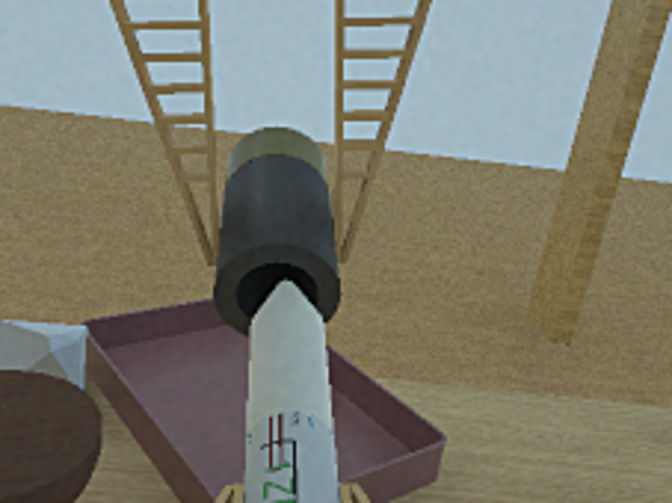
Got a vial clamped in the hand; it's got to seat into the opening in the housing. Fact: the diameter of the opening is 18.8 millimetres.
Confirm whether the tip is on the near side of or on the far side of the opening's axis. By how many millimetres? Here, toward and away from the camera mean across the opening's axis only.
Near side, 2.6 mm
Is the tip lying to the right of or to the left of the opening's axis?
Right
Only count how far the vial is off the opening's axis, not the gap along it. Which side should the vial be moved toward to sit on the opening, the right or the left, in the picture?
left
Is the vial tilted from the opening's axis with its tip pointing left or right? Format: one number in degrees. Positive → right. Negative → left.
0.0
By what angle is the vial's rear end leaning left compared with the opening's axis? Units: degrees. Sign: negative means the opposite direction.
0.0
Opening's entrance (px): (277, 295)
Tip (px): (286, 286)
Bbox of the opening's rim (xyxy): [235, 262, 318, 326]
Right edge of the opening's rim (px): (318, 294)
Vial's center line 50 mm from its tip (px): (291, 478)
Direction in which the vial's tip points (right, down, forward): [-0.01, -0.59, 0.81]
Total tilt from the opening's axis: 0.0°
